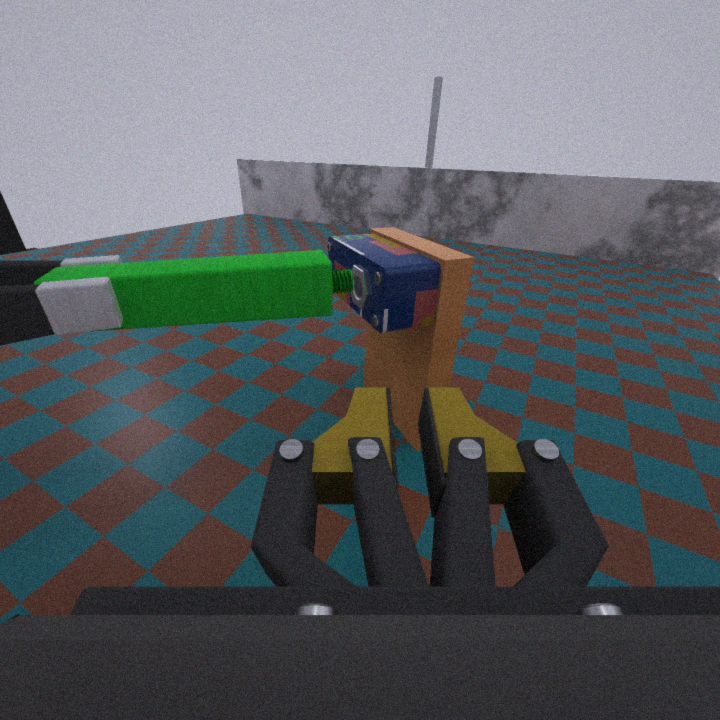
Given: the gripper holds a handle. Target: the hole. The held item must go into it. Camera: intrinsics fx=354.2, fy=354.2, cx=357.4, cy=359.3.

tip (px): (350, 280)
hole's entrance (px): (357, 287)
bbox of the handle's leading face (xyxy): [347, 268, 353, 292]
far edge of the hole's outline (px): (353, 287)
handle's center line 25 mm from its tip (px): (289, 284)
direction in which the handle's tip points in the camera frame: [0.96, -0.12, 0.25]
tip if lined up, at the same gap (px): (331, 290)
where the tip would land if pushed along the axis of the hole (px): (380, 277)
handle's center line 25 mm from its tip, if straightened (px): (291, 287)

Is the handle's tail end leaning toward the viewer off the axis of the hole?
no

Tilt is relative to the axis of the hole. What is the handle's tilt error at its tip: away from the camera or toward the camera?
The tip is off by 8° toward the camera.

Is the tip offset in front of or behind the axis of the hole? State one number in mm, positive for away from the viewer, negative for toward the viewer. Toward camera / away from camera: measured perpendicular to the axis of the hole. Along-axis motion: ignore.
-26

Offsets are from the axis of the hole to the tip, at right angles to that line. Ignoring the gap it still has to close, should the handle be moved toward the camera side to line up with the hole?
No

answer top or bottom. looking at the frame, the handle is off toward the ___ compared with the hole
top

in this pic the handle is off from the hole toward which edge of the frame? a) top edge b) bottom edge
a

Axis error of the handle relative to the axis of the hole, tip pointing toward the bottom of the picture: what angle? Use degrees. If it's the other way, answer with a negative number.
3
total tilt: 8°
